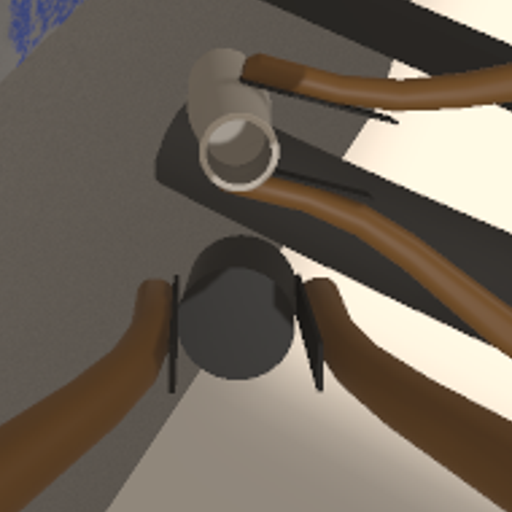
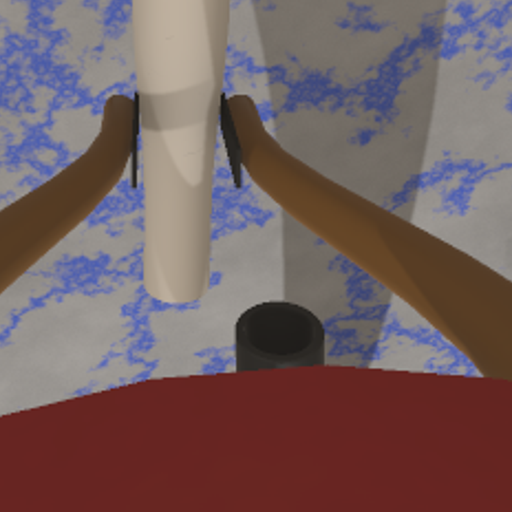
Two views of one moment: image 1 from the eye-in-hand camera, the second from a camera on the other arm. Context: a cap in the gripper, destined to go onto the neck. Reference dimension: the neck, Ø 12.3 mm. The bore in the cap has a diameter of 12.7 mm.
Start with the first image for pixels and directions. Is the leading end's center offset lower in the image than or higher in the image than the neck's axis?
Lower
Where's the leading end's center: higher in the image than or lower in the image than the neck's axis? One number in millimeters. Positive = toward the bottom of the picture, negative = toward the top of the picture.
+19.4
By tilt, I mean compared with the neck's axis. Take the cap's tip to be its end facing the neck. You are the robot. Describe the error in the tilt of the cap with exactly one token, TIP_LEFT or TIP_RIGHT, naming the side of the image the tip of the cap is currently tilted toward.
TIP_RIGHT
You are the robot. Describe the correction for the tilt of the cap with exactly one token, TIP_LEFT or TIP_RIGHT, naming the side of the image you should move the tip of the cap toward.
TIP_LEFT
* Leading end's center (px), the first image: [242, 286]
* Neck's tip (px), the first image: [239, 152]
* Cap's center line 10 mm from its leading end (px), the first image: [238, 309]
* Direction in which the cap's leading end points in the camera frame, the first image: [0.08, -0.20, 0.98]
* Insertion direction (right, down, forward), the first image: [-0.02, -0.15, 0.99]
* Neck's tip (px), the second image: [176, 284]
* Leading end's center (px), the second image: [279, 329]
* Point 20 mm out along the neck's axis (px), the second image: [175, 376]
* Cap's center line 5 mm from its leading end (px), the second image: [279, 351]
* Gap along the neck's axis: 5.6 mm
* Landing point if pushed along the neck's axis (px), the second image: [280, 303]
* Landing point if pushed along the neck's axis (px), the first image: [240, 275]
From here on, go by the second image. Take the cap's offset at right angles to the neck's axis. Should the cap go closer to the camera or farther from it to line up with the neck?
Farther
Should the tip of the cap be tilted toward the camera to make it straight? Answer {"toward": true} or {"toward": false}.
{"toward": false}
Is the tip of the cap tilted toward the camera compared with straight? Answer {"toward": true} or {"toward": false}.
{"toward": true}
